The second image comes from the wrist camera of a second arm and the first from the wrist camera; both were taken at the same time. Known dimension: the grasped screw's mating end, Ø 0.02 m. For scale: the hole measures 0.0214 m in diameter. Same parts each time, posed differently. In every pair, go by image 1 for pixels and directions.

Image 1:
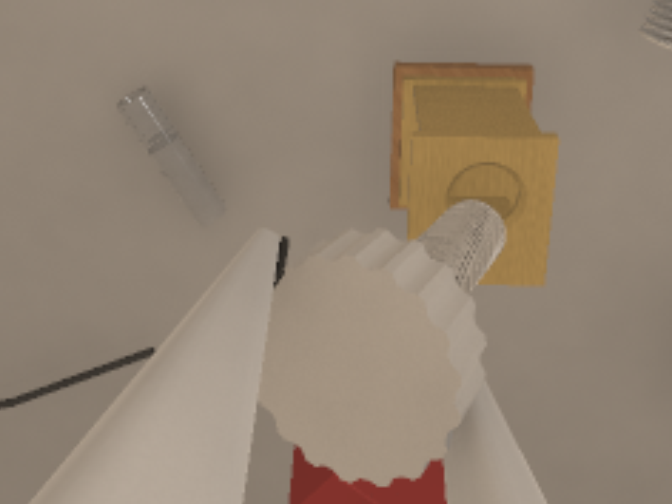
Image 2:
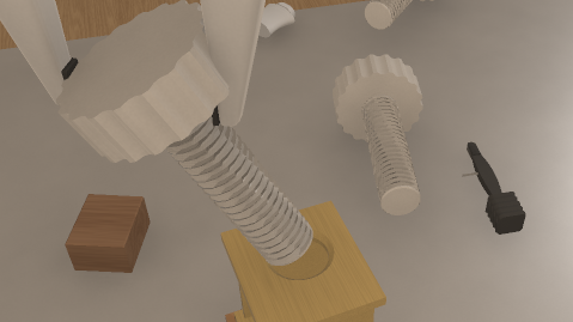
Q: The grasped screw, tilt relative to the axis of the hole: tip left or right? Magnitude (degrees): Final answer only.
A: right, 20.7 degrees

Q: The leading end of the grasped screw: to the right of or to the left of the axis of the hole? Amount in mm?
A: left, 5.9 mm

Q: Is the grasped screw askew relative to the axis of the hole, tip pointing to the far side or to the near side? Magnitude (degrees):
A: far side, 17.4 degrees

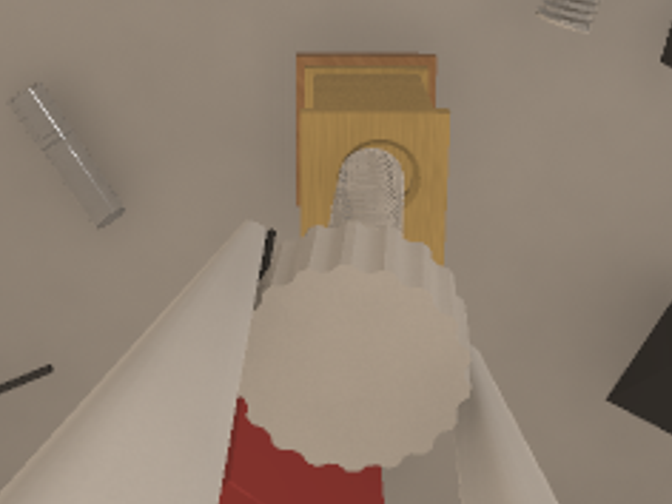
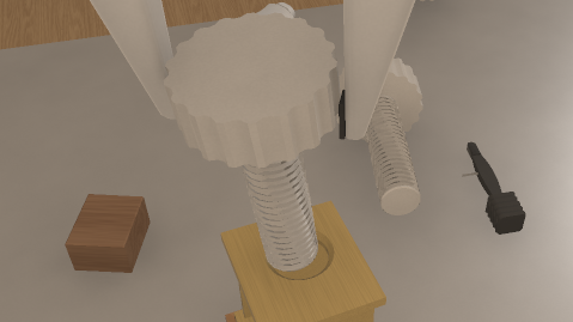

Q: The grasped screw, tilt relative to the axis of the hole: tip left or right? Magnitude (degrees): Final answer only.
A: right, 6.5 degrees

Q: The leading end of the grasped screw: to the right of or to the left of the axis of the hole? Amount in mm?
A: left, 2.2 mm

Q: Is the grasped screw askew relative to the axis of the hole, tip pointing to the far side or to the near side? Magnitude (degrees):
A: near side, 1.7 degrees

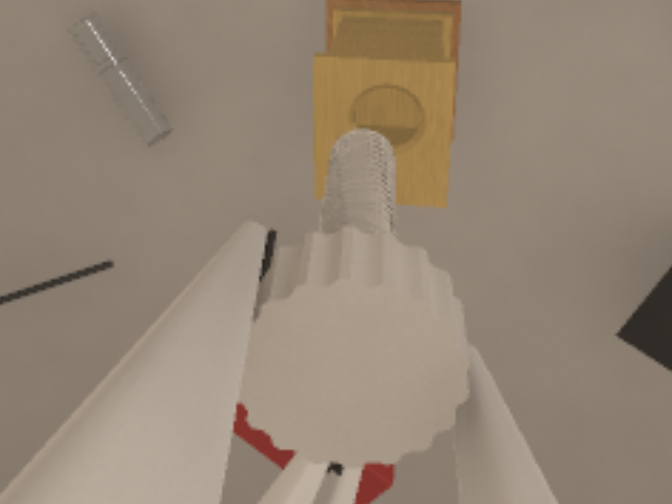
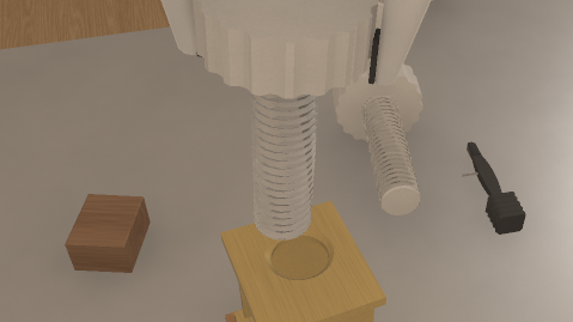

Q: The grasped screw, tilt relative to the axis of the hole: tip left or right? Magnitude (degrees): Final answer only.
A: left, 3.5 degrees

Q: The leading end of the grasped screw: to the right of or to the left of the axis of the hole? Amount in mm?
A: left, 5.7 mm

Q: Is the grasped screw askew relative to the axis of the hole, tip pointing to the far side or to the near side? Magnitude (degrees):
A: near side, 1.5 degrees

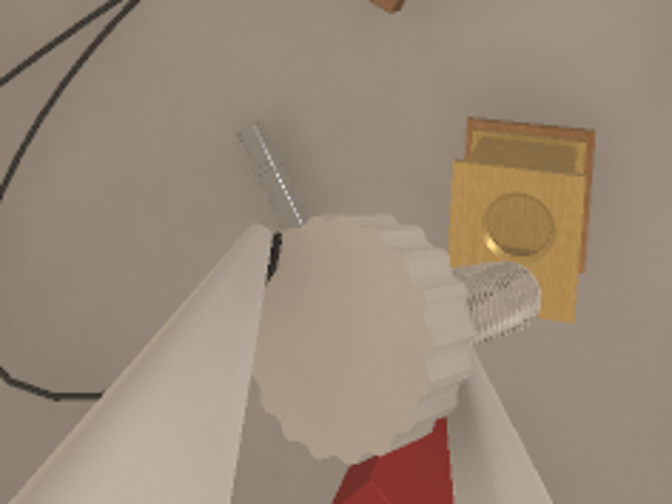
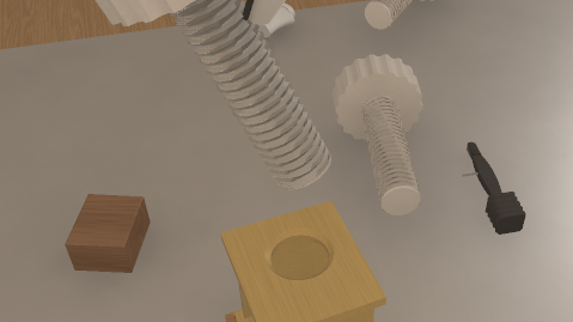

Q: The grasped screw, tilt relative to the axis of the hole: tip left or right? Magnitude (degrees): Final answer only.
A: right, 22.0 degrees

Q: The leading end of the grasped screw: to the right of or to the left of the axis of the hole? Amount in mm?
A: right, 2.6 mm

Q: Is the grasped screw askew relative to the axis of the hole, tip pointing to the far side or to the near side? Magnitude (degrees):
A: far side, 11.4 degrees
